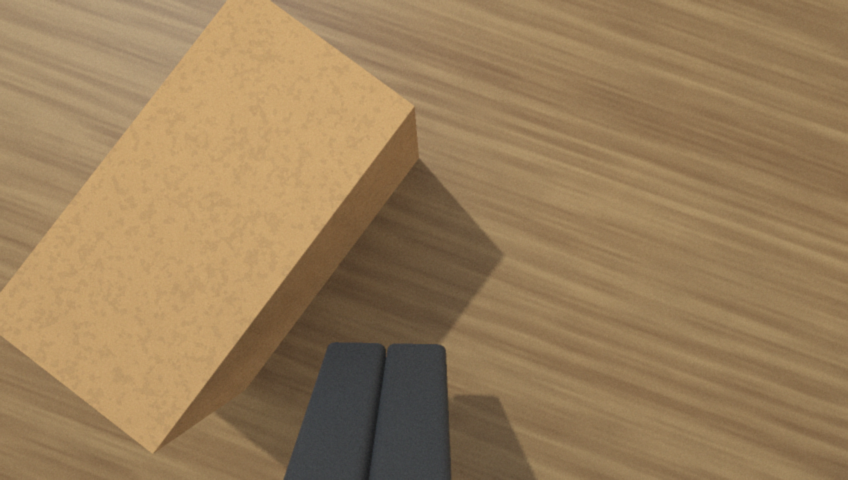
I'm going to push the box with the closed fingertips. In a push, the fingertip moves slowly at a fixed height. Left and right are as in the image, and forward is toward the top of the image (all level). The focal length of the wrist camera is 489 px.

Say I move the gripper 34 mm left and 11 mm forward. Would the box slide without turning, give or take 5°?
No.
